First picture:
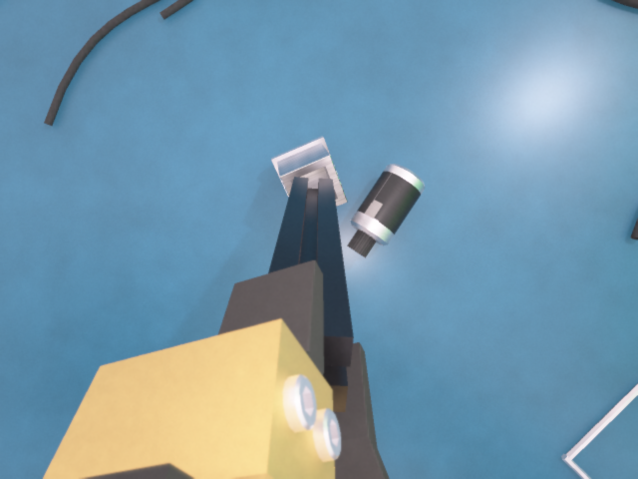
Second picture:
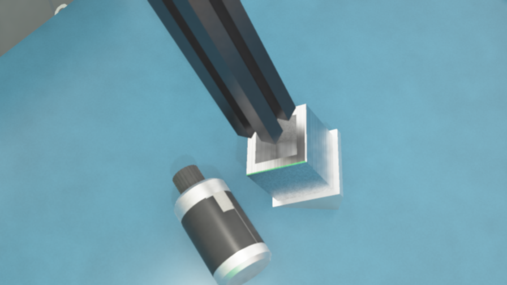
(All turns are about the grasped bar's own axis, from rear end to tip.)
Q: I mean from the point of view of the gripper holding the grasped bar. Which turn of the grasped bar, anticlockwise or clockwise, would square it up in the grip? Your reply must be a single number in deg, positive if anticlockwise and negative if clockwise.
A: 26
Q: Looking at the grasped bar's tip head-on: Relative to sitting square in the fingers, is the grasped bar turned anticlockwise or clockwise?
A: Anticlockwise
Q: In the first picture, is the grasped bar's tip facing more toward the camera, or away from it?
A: Away
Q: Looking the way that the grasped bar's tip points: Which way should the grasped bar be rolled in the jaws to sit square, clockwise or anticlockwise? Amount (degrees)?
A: Anticlockwise, 26°
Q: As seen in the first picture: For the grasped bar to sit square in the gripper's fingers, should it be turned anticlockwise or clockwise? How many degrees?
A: Anticlockwise, 26°
